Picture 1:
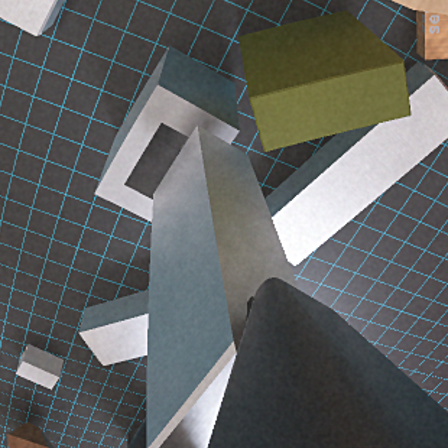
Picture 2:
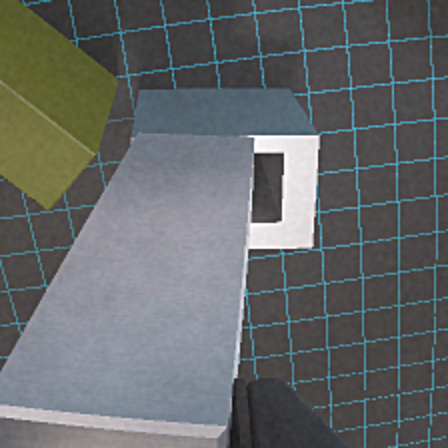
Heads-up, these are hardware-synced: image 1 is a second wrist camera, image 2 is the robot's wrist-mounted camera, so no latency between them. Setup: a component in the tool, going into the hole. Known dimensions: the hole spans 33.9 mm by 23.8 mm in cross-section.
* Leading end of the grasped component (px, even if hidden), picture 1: (199, 173)
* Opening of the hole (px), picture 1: (166, 167)
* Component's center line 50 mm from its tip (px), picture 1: (208, 231)
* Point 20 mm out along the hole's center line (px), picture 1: (162, 190)
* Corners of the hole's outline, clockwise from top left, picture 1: (161, 122), (211, 149), (171, 208), (123, 184)
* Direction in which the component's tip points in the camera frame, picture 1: [-0.17, -0.47, 0.86]
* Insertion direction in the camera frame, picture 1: [-0.09, -0.57, 0.82]
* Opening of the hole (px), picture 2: (229, 188)
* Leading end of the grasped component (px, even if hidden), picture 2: (195, 171)
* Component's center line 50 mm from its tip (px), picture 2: (174, 244)
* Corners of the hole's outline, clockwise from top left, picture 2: (174, 153), (284, 152), (281, 222), (176, 224)
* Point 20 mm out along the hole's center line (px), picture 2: (234, 213)
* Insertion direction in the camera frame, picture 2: [0.00, -0.41, 0.91]
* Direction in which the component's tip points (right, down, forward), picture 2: [0.13, -0.41, 0.90]
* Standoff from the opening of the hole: 13 mm
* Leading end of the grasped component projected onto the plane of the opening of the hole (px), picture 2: (194, 158)
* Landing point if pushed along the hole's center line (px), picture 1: (200, 159)
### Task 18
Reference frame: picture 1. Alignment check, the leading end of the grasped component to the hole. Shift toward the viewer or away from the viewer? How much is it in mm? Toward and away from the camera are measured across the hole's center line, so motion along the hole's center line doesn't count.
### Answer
Away, 5 mm
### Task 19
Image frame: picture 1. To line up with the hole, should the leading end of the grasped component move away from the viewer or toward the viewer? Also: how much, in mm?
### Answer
Away, 5 mm
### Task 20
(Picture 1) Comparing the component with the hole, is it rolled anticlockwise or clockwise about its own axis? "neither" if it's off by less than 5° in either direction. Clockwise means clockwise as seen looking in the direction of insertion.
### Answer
neither
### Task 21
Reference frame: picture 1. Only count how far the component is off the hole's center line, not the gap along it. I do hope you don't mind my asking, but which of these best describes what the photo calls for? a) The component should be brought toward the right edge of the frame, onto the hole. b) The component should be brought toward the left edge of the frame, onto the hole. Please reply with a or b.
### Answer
b
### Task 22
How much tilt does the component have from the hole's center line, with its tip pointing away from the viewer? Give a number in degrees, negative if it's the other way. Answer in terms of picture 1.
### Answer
7
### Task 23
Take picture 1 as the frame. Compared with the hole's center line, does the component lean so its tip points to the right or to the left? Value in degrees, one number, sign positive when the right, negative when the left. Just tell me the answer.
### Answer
-3
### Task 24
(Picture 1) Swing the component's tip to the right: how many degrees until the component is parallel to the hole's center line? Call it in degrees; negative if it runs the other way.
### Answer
3
